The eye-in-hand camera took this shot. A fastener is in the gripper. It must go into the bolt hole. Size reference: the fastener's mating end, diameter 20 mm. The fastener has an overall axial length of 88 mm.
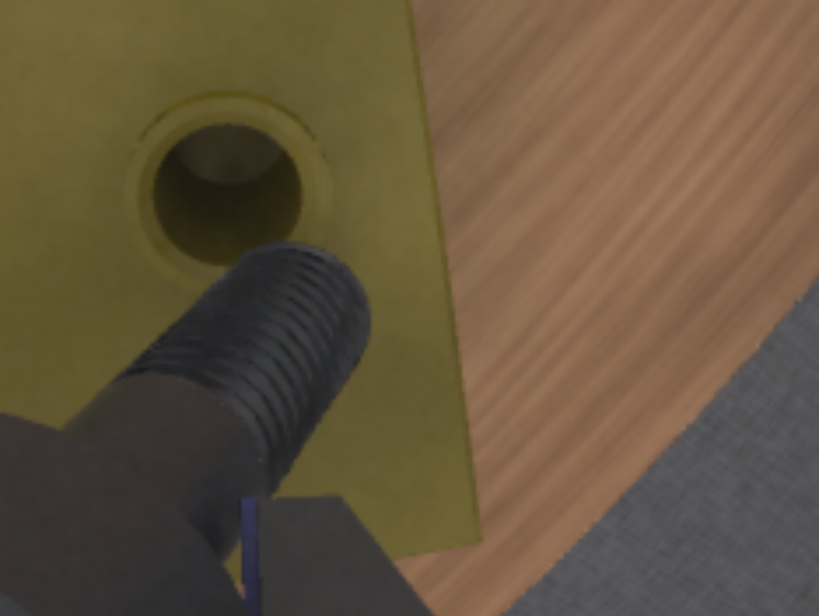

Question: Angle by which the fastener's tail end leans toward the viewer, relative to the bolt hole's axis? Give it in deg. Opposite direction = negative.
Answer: 0

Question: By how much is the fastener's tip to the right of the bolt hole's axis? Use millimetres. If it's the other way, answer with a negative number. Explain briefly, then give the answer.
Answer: Leading end at (297, 312), bolt hole at (227, 200)
Gap along the axis ≈ 22.9 mm
Pushed straight in, it lands at (289, 255)
Its miss has a component of 57.1 px to the right
Scale that way ≈ 7.1 px/mm
Offset = 57.1 / 7.1 = 8.0 mm
Final answer: 8.0

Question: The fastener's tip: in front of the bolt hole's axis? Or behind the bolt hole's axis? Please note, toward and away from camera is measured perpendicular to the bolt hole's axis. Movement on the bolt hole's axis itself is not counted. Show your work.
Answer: Leading end at (297, 312), bolt hole at (227, 200)
Gap along the axis ≈ 22.9 mm
Pushed straight in, it lands at (289, 255)
Its miss has a component of 59.8 px away from the viewer
Scale that way ≈ 6.73 px/mm
Offset = 59.8 / 6.73 = 8.9 mm
Final answer: behind

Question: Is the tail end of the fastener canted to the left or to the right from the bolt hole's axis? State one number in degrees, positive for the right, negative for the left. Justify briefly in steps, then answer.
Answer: Leading end at (297, 312)
50 mm back along its center line: (131, 509)
If it were straight, that would be at (327, 513)
The difference has a component of 197.2 px to the left
At about 11.4 px/mm, that's 197.2 / 11.4 = 17.3 mm
Its tail end leans asin(17.3 / 50) = 20° that way, so its leading end points to the right
Final answer: -20
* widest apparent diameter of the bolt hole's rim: 152 px
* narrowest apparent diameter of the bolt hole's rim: 144 px
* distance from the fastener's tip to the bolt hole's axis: 12.0 mm
